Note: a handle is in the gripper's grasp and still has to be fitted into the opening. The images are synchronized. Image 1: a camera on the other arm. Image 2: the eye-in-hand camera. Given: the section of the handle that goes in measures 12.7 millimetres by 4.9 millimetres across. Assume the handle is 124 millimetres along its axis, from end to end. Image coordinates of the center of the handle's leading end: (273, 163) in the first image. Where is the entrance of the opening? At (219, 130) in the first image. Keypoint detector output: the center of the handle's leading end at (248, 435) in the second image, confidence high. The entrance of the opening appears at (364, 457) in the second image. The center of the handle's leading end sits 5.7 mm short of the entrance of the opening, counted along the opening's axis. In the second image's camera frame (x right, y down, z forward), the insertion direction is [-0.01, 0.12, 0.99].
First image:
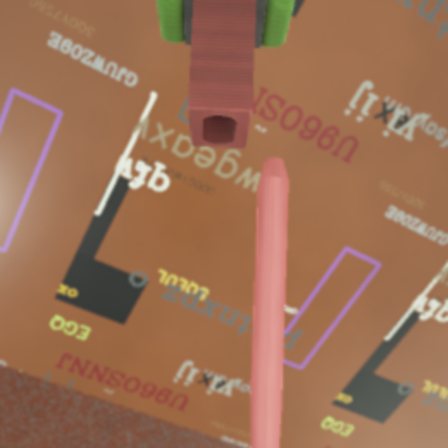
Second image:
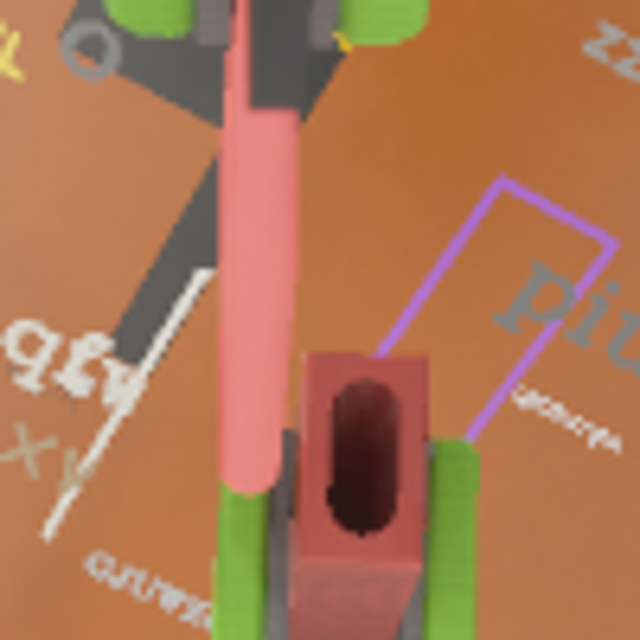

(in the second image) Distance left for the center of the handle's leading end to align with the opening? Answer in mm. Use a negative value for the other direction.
-9.9
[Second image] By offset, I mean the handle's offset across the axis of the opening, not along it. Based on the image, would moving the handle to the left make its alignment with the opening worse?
Yes
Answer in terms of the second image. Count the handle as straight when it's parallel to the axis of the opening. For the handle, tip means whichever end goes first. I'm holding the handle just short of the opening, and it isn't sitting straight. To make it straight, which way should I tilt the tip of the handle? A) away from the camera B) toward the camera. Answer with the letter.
A
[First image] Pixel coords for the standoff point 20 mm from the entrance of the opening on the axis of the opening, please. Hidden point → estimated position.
(214, 239)
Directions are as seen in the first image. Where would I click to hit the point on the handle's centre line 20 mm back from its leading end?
(269, 274)
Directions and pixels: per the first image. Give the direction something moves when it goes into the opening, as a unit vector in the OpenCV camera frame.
[0.04, -0.99, 0.14]
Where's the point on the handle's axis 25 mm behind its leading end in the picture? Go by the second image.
(253, 318)
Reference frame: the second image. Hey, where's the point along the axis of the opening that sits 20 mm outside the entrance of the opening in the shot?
(382, 385)
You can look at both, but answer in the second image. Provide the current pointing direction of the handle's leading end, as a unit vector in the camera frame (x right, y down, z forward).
[-0.01, 0.17, 0.99]
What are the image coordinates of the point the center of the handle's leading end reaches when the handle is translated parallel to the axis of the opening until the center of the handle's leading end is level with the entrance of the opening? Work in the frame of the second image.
(247, 454)
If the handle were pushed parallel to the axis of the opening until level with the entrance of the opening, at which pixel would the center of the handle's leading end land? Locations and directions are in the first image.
(274, 132)
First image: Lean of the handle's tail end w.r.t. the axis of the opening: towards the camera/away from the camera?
Away
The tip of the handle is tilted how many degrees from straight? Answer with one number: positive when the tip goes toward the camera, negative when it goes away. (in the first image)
+3°
